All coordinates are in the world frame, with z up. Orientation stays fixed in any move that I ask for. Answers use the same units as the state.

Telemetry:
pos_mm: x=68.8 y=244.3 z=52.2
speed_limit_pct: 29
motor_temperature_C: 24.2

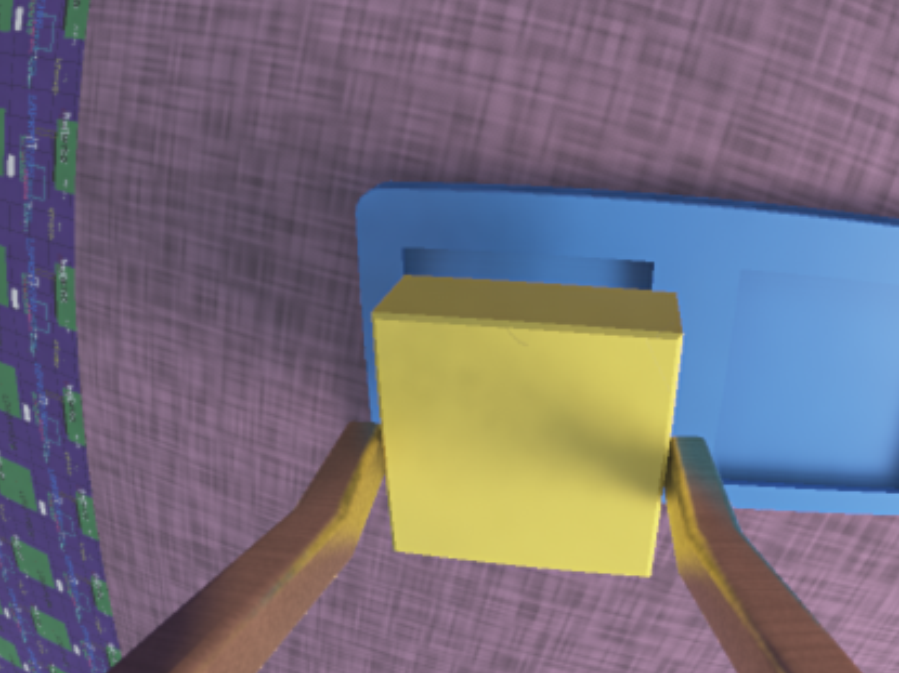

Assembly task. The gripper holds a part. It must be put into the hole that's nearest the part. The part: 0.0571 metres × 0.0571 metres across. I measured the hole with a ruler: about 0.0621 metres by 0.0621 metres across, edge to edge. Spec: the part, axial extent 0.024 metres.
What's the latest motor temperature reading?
24.2 C

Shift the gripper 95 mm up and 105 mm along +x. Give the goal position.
x=173.8 y=244.3 z=147.2
